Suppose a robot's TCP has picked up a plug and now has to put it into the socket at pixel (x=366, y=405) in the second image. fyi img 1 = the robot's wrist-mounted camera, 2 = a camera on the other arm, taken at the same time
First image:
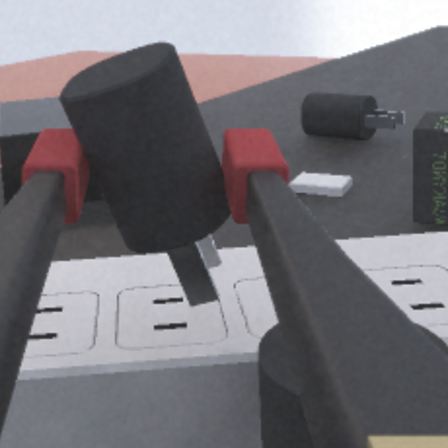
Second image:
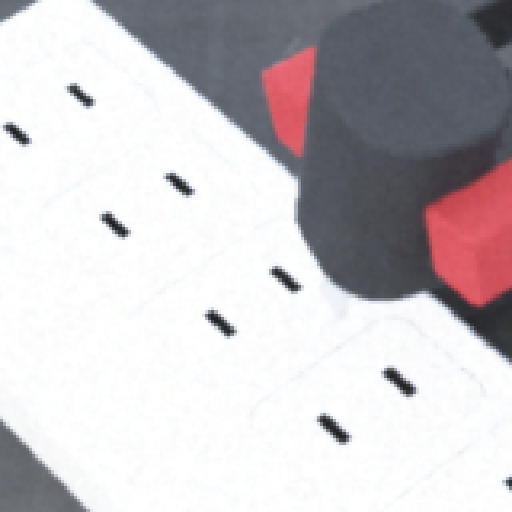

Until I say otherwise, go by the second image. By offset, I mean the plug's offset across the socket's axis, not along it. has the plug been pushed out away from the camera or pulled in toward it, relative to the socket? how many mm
pushed out away from the camera, 12 mm
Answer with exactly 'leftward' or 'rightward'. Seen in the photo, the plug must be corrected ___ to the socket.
leftward
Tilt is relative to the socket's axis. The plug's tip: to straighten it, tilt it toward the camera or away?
Toward, by 13°.
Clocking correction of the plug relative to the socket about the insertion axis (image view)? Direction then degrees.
CCW 11 deg
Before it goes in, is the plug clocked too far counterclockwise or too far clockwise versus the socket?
clockwise
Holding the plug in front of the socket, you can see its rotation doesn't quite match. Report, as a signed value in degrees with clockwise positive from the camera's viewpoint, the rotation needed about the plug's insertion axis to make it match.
-11 degrees
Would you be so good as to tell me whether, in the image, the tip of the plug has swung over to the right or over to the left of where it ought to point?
It has swung 14° over to the left.
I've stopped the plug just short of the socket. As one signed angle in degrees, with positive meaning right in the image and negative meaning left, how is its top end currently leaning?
14°
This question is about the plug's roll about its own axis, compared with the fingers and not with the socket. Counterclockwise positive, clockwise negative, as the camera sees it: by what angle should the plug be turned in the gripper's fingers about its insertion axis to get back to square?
7°
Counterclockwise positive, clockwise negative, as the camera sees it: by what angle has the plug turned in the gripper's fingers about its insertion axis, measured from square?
-7°
